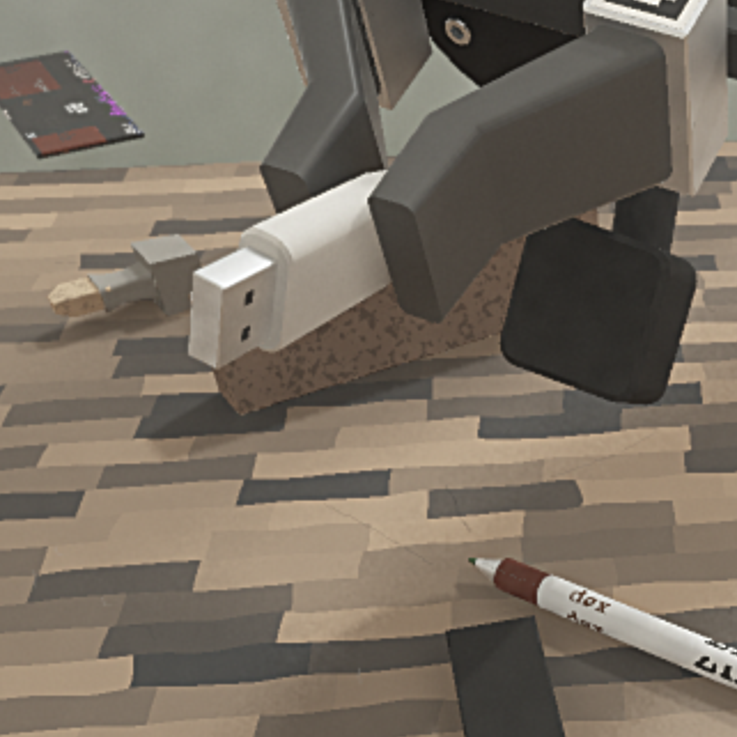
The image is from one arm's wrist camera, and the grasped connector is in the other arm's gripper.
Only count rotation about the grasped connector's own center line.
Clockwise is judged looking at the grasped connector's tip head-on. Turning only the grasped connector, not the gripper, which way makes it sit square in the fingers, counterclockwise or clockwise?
counterclockwise
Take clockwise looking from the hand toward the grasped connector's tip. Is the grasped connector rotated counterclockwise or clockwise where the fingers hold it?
counterclockwise
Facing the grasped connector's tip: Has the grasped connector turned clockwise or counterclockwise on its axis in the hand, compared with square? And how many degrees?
clockwise, 11°
